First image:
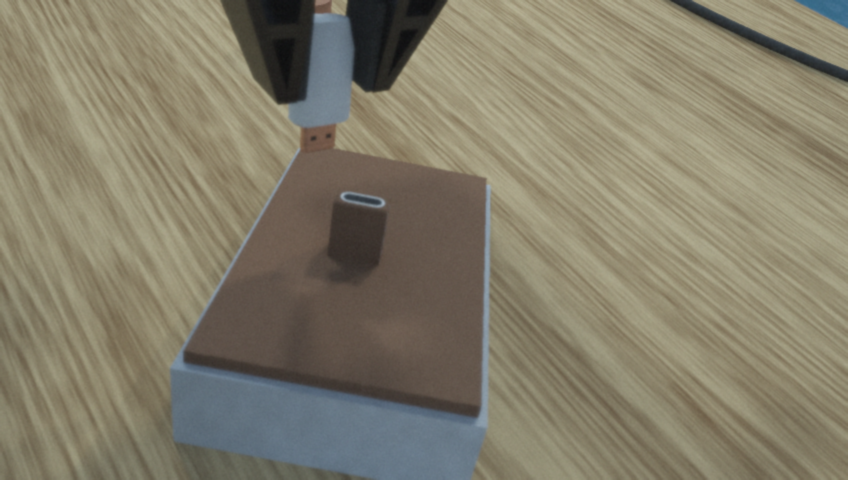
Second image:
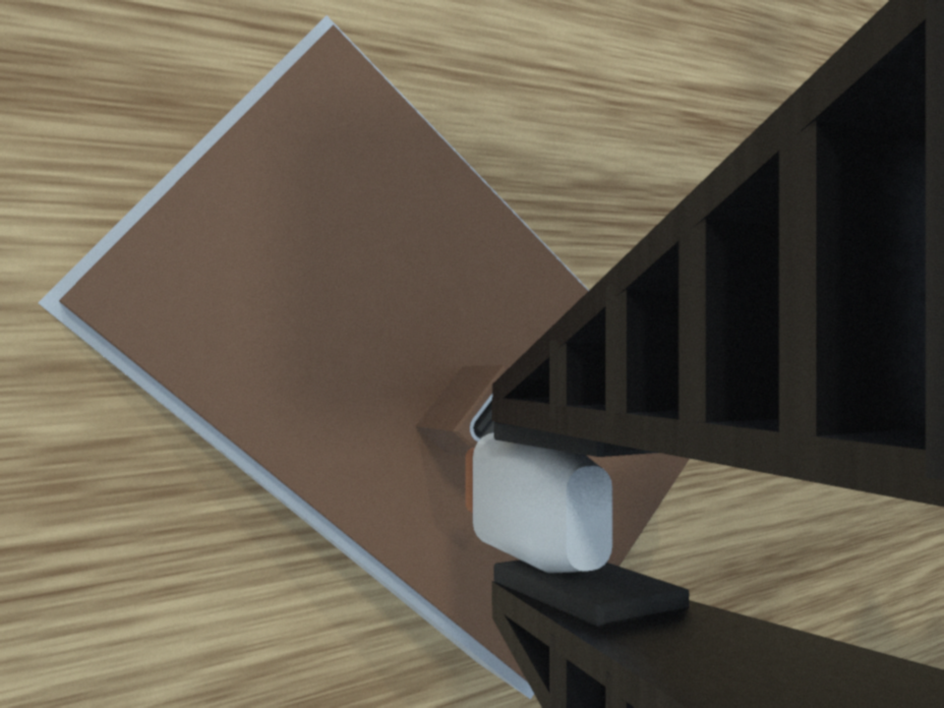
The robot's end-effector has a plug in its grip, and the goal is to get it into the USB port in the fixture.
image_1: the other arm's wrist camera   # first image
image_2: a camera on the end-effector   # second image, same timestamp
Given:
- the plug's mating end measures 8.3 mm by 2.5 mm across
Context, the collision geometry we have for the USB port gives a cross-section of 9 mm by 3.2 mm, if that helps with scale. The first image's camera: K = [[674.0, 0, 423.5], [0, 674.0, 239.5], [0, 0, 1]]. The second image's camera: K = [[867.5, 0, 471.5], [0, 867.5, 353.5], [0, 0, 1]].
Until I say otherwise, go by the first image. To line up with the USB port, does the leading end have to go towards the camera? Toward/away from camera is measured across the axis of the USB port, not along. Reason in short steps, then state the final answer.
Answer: The first image: leading end at [317, 148], USB port at [362, 199]
The second image: leading end at [473, 479], USB port at [495, 412]
Let g be the gap along the axis, d the offset away from the first image's camera, and s the offset to the right in the first image
s ≈ -11.2 mm
In the first image it looks 9.7 mm out along the axis: 0.86 g + 0.5 d + 0.02 s = 9.7
In the second image it looks -2.1 mm out along the axis: 0.44 g - 0.79 d + 0.42 s = -2.1
Solving: g = 10.2 mm, d = 2.4 mm
Final answer: yes
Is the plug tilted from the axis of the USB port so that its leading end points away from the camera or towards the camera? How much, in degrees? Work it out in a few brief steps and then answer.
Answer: If it were straight, the plug would be seen about 64° from end-on
It's seen about 64° from end-on
Its rear end leans 64 - 64 = 0°
Final answer: 0°
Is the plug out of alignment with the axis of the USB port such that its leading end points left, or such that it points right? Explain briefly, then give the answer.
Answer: Leading end at [317, 148]
20 mm back along its center line: [322, 59]
If it were straight, that would be at [325, 60]
The difference has a component of 3.7 px left
At about 4.99 px/mm, that's 3.7 / 4.99 = 0.7 mm
Its rear end leans asin(0.7 / 20) = 2° that way, so its leading end points right
Final answer: right
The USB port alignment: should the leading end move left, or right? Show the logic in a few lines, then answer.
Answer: Leading end at [317, 148], USB port at [362, 199]
Gap along the axis ≈ 10.1 mm
Pushed straight in, it lands at [313, 188]
Its miss has a component of 49.9 px left
Scale that way ≈ 4.44 px/mm
Offset = 49.9 / 4.44 = 11.2 mm
Final answer: right
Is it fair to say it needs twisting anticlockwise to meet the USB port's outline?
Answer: No
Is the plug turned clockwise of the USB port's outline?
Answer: No.
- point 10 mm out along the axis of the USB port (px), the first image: [368, 160]
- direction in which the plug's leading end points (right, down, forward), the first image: [-0.13, 0.83, 0.54]
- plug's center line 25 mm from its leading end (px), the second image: [571, 512]
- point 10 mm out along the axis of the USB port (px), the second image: [528, 414]
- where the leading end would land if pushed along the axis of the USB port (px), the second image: [443, 472]
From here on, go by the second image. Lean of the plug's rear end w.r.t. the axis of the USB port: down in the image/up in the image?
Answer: down
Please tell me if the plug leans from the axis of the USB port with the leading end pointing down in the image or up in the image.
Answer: up
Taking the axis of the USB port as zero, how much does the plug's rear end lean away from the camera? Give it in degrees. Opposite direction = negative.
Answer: -1
